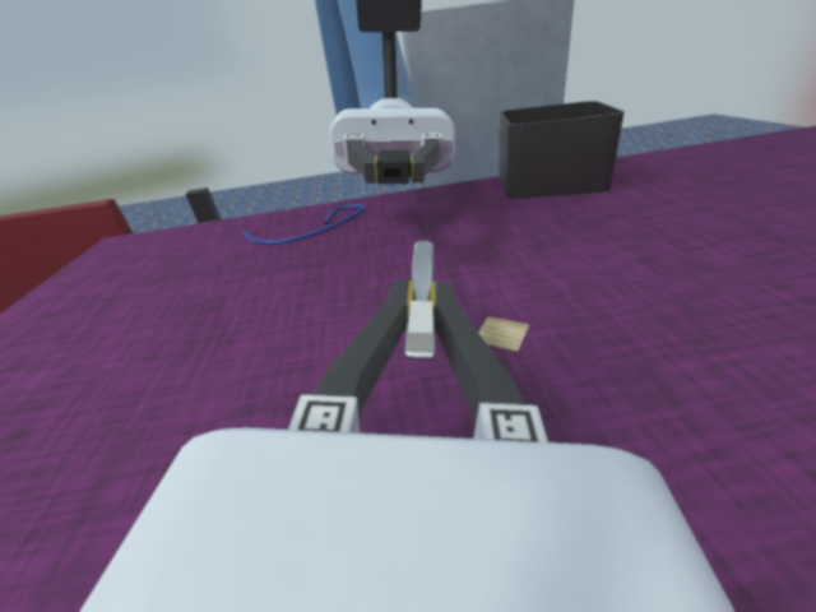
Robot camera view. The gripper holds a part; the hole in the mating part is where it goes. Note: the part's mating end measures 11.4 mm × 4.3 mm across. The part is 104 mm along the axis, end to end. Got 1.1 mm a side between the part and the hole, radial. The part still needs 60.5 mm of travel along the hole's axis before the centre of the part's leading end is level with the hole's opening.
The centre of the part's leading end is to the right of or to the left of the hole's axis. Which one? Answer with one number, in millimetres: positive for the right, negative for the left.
25.5
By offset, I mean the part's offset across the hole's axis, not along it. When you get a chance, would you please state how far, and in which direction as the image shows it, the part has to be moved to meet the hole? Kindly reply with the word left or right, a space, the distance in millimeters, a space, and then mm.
left 25.5 mm
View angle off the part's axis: 24.8°
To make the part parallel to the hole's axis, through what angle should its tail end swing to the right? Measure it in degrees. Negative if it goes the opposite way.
0.8
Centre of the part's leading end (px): (423, 242)
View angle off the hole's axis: 15.2°
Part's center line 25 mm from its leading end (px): (423, 262)
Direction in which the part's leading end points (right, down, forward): [0.05, -0.56, 0.82]
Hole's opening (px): (392, 173)
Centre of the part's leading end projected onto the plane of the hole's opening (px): (423, 208)
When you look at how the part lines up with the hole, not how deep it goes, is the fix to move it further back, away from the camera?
No
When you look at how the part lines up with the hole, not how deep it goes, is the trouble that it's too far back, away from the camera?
Yes
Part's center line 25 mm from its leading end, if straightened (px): (423, 261)
